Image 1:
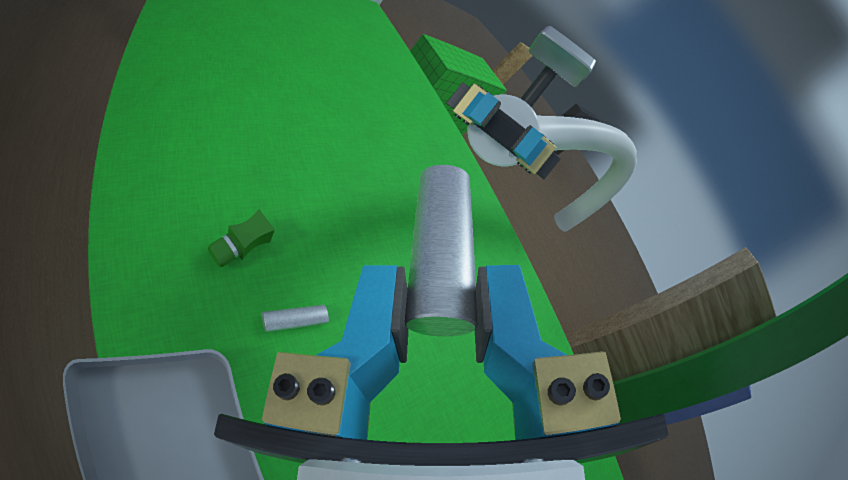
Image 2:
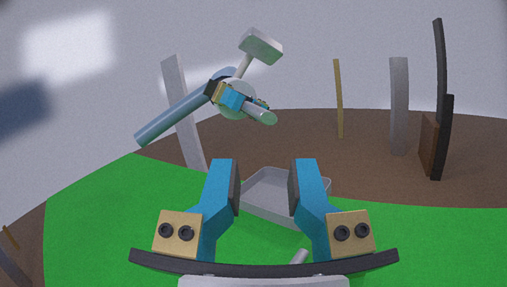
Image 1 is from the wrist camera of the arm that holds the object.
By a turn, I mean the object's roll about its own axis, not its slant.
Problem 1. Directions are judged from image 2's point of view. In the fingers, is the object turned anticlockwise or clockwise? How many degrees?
Anticlockwise, 4°

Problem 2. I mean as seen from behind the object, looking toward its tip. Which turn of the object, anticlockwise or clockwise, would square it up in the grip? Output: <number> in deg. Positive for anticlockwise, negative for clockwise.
4

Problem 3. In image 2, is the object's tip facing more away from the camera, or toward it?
Toward

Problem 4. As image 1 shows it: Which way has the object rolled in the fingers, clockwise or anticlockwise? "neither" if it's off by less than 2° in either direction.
Clockwise
